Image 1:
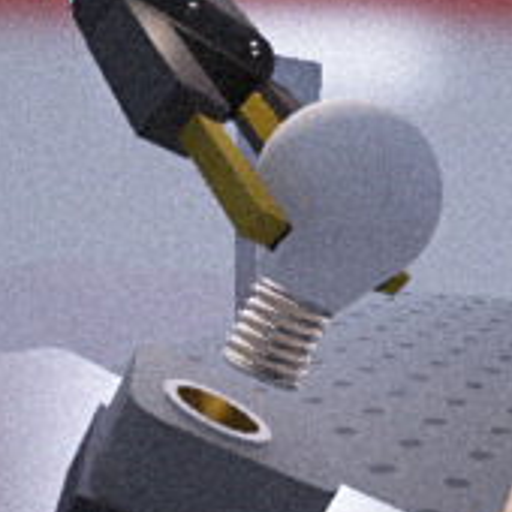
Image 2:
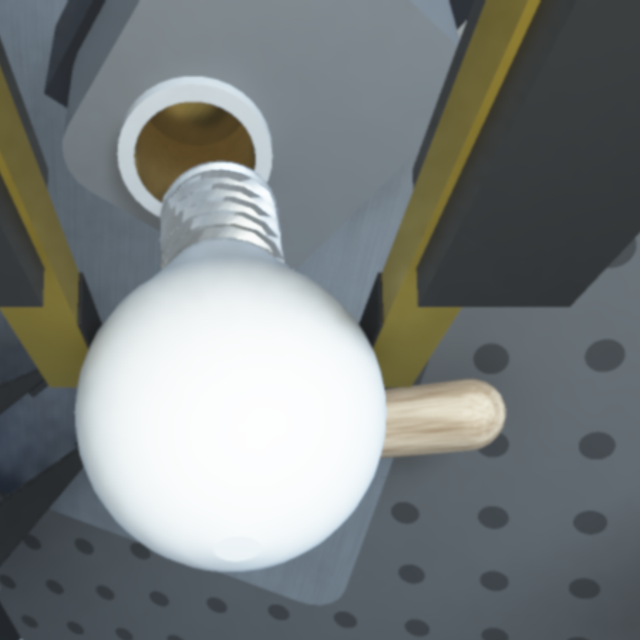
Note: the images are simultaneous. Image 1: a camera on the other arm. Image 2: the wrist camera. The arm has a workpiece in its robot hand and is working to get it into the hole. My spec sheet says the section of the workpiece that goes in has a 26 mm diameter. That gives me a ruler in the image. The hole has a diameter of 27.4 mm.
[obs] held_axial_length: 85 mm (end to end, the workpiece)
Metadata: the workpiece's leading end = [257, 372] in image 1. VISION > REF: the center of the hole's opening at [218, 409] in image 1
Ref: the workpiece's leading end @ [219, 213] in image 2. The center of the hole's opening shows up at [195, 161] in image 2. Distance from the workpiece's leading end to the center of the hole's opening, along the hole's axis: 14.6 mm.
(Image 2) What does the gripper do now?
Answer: Tilt the workpiece's back end 3° away from the viewer, pivoting on its leading end. Move the workpiece 5.4 mm to the left and 2.2 mm toward the viewer. Then slide it straight in.
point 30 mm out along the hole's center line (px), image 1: [264, 319]
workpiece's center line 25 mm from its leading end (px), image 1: [296, 296]
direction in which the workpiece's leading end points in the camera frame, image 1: [-0.45, 0.89, 0.01]
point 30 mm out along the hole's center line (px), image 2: [194, 254]
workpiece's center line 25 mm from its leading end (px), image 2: [223, 291]
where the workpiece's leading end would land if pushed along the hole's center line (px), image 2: [219, 170]
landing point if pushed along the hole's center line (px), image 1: [235, 415]
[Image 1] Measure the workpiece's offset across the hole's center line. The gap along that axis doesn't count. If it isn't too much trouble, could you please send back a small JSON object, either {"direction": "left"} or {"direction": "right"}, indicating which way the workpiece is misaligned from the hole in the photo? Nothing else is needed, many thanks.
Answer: {"direction": "right"}
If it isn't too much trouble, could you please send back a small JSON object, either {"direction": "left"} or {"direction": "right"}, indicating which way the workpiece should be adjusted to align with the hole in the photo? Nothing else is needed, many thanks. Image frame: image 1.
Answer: {"direction": "left"}
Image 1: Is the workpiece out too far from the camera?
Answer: Yes
